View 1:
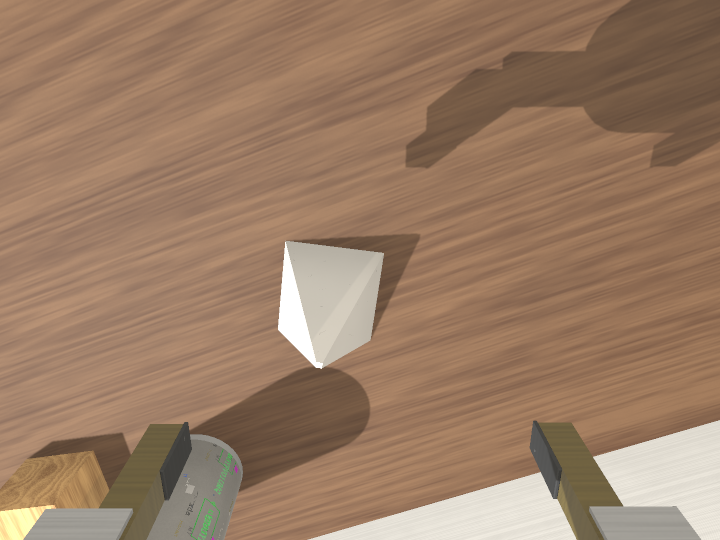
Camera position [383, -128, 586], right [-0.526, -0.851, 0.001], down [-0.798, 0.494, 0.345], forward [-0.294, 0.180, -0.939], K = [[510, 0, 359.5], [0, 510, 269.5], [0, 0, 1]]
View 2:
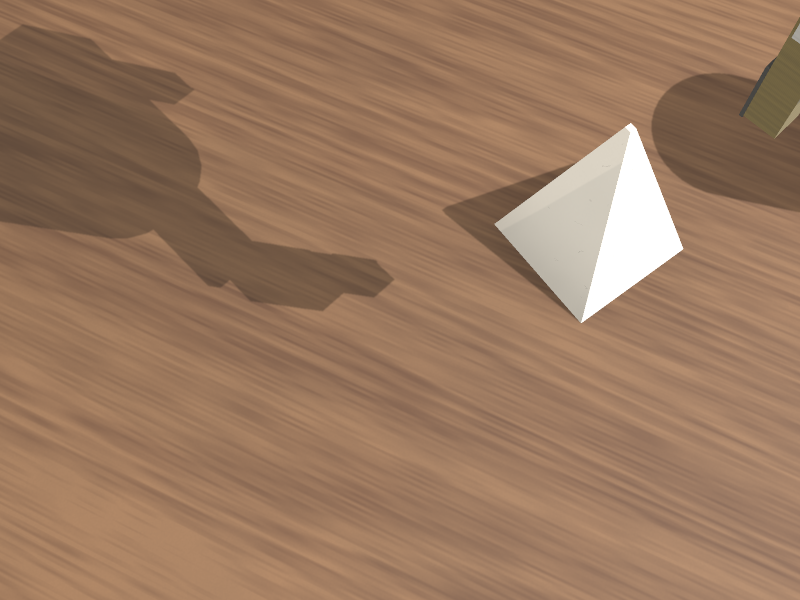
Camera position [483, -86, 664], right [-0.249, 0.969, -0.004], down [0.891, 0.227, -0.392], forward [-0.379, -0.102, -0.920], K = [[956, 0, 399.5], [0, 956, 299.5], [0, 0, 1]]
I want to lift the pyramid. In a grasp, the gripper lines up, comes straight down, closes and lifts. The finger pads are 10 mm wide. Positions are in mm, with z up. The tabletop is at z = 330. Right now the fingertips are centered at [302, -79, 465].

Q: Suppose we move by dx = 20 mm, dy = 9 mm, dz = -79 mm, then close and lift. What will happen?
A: The fingers miss it, and close on air.

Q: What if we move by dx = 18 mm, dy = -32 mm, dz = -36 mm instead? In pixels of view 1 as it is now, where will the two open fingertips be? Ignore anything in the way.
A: [265, 285] and [559, 283]

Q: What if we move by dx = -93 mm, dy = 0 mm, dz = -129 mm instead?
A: [359, 403] and [529, 402]
